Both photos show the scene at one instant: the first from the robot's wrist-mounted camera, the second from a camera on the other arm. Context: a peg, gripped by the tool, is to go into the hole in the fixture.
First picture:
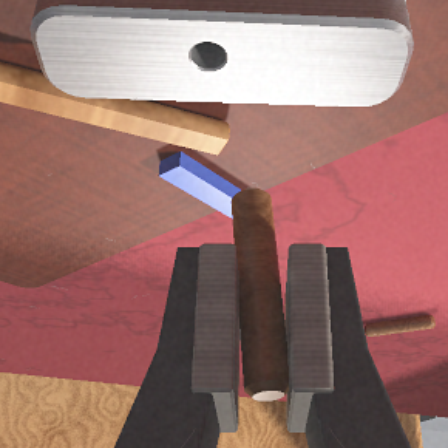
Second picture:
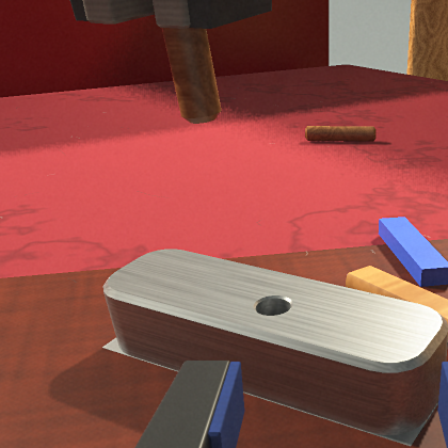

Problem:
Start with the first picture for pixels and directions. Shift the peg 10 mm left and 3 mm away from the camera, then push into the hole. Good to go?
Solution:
No. Tilt the peg's rear end 4° left, pivoting on its tip. Then make that move, and guide it straight in.
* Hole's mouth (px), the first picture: [208, 57]
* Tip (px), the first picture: [250, 195]
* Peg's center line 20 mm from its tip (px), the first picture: [258, 283]
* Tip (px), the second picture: [202, 119]
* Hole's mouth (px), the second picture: [273, 305]
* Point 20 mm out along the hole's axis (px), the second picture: [264, 226]
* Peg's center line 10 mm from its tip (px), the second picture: [191, 66]
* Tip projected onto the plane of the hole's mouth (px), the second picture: [230, 302]
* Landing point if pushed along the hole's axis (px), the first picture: [250, 47]
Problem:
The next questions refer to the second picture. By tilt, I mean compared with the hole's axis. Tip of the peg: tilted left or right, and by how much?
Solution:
Right by 3°
